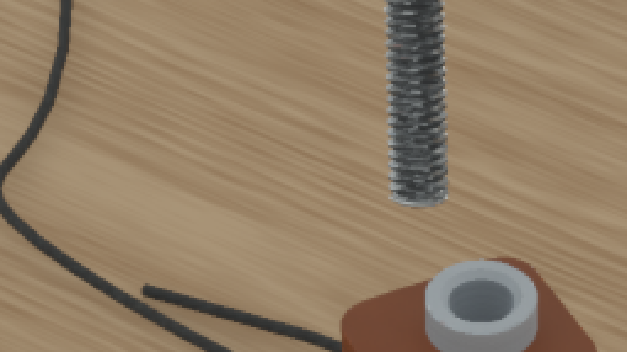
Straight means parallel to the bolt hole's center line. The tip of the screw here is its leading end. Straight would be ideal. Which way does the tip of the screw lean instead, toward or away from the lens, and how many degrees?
Toward the lens, 22°
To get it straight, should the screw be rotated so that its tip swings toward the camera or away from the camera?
Away from the camera
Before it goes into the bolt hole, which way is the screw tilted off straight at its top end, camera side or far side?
Far side
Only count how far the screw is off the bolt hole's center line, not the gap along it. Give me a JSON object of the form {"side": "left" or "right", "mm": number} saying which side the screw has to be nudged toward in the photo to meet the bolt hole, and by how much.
{"side": "right", "mm": 11.9}
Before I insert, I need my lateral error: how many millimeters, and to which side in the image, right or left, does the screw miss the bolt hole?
11.9 mm, left
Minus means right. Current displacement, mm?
11.9 mm
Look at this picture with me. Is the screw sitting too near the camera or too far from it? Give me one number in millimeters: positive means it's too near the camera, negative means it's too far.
-4.1 mm
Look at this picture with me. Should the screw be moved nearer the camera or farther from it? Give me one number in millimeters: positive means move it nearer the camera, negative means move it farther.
+4.1 mm
